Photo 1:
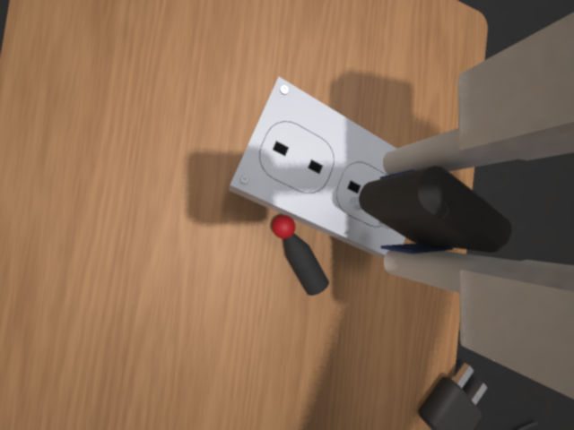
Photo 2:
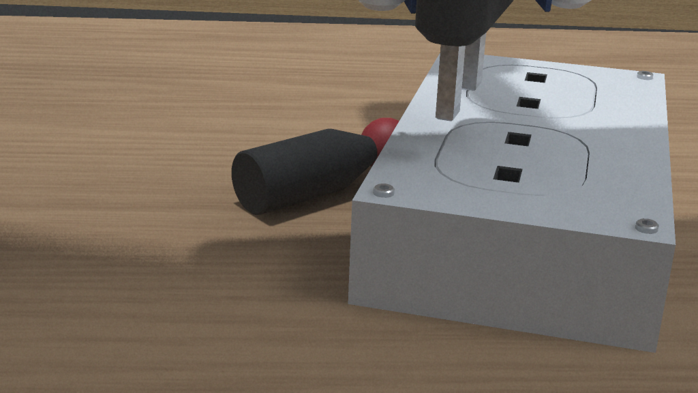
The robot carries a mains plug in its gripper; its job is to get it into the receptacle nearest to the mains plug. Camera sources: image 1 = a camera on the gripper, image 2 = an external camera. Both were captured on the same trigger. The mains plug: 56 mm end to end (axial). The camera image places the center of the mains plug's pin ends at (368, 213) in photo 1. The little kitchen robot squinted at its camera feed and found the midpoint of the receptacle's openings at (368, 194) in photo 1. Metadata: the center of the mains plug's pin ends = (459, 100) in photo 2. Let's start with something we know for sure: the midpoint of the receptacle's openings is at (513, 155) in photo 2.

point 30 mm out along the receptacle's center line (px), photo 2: (526, 29)
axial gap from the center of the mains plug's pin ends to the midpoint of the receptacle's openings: 10.9 mm
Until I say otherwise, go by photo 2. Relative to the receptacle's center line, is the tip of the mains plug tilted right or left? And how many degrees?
0°
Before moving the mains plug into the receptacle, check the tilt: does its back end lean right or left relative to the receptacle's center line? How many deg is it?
0°
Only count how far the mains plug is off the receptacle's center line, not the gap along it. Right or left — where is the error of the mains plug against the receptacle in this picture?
Left
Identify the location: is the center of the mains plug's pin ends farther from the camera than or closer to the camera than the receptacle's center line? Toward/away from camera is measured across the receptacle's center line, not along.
farther
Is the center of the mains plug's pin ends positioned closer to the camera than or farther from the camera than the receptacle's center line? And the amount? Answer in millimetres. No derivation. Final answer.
3.8 mm farther
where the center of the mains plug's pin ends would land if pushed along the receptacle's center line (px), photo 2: (455, 144)
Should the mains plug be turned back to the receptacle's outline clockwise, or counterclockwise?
counterclockwise
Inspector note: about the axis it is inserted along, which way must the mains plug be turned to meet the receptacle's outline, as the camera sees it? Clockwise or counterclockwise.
counterclockwise
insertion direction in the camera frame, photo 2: [-0.04, 0.91, 0.42]
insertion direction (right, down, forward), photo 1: [-0.27, 0.00, 0.96]
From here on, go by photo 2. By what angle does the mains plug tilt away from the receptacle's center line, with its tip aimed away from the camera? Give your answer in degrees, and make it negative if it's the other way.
0
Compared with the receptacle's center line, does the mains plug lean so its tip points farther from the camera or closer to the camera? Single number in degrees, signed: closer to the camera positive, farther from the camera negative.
0
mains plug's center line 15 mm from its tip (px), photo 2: (464, 38)
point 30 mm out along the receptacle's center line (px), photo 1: (406, 189)
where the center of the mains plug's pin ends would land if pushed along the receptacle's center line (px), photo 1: (357, 214)
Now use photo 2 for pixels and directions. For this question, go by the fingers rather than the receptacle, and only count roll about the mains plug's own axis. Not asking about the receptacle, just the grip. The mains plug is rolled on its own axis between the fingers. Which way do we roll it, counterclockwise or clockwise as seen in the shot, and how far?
Counterclockwise, 29°
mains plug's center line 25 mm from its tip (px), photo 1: (402, 212)
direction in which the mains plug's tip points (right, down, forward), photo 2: [-0.04, 0.91, 0.42]
